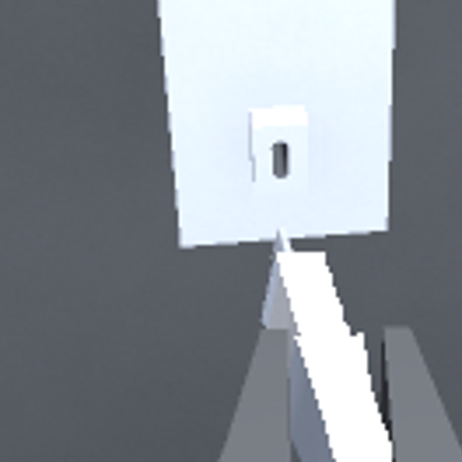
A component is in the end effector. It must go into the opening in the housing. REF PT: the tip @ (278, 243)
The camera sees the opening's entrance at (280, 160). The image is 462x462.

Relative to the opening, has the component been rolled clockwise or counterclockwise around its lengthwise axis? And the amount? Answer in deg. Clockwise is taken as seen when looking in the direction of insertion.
Unclear from this view: probably between 16° clockwise and 12° counterclockwise. I'd look again from closer, or from another side.
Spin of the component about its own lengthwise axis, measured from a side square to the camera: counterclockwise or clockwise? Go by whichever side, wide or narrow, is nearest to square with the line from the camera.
clockwise
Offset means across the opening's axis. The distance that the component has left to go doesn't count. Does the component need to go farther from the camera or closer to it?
Farther from the camera, by 6.6 mm.
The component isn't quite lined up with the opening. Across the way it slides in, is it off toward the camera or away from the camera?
toward
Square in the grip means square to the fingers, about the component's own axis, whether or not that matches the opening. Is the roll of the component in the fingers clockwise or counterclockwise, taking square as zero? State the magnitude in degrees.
Unclear from this view: probably between 16° clockwise and 12° counterclockwise. I'd look again from closer, or from another side.
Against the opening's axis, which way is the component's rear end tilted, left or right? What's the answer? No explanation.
right
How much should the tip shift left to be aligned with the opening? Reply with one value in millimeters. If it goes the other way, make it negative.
-1.5
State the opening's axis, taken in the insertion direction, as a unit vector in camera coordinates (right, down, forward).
[-0.11, -0.72, 0.69]
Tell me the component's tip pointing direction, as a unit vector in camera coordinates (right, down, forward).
[-0.22, -0.70, 0.68]
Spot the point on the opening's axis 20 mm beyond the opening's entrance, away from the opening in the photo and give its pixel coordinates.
(299, 281)
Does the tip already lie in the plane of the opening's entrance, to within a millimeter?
no
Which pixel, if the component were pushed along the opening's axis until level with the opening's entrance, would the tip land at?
(260, 115)
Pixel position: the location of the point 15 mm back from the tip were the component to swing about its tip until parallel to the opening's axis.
(293, 349)
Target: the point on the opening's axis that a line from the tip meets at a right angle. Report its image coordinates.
(300, 288)
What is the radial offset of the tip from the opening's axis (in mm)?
6.7
